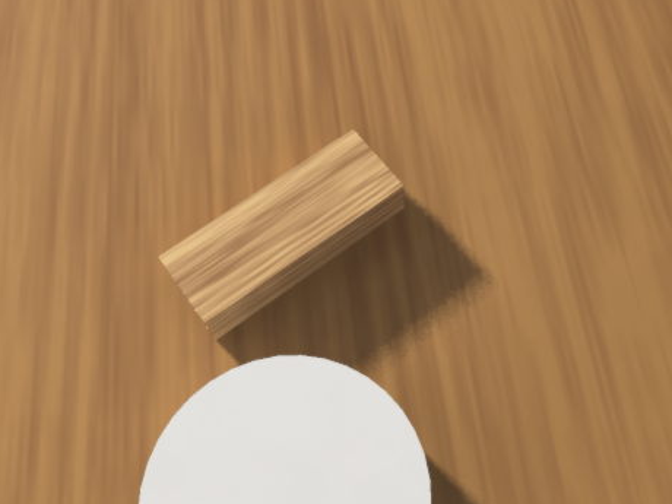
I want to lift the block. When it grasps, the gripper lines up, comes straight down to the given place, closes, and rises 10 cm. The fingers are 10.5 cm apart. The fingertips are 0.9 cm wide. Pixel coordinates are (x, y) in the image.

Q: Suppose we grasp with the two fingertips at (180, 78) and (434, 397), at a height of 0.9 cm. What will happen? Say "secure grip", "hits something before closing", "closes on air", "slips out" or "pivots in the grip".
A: secure grip
